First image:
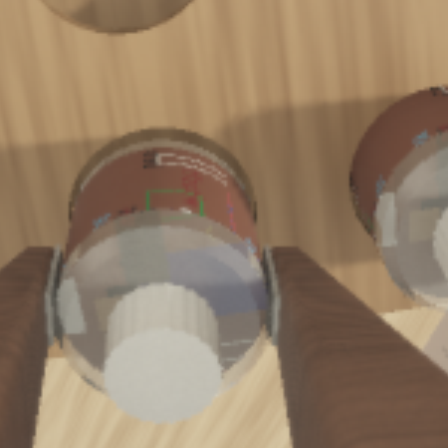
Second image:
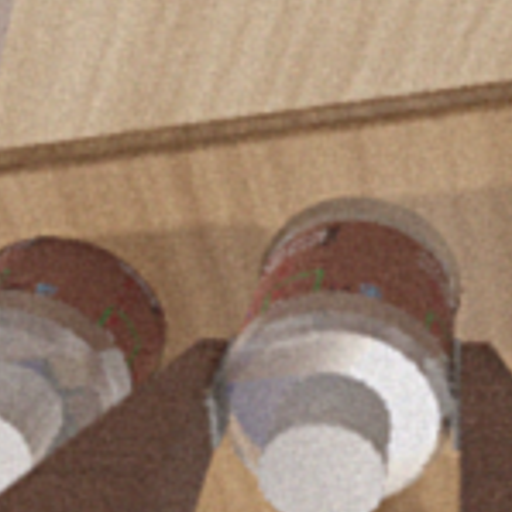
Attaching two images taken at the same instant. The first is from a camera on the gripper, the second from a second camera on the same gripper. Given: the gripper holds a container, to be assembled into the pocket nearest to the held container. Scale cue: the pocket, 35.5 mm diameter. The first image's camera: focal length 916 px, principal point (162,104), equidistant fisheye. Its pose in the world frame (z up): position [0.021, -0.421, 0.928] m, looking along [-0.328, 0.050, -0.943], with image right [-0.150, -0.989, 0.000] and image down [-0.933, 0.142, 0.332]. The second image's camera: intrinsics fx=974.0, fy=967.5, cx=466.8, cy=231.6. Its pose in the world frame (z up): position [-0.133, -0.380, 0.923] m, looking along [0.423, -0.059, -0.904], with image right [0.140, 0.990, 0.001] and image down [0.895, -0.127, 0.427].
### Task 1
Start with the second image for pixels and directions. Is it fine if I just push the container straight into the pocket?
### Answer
Yes. It's lined up and straight, so slide it straight in.
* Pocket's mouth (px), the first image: (162,216)
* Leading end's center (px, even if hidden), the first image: (162,219)
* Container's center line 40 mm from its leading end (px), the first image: (162,340)
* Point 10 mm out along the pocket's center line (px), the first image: (162,241)
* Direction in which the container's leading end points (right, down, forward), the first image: [0.00, -0.33, 0.94]
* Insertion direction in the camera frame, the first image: [0.00, -0.33, 0.94]
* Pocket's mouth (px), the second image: (360,288)
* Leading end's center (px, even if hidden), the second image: (359,292)
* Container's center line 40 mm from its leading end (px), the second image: (331,432)
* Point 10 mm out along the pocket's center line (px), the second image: (354,316)
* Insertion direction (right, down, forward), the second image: [0.00, -0.43, 0.90]
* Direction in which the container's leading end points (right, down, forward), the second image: [0.00, -0.43, 0.90]
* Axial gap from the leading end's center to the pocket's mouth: 1.5 mm
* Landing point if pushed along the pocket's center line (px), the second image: (360,288)
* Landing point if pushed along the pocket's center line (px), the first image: (162,215)
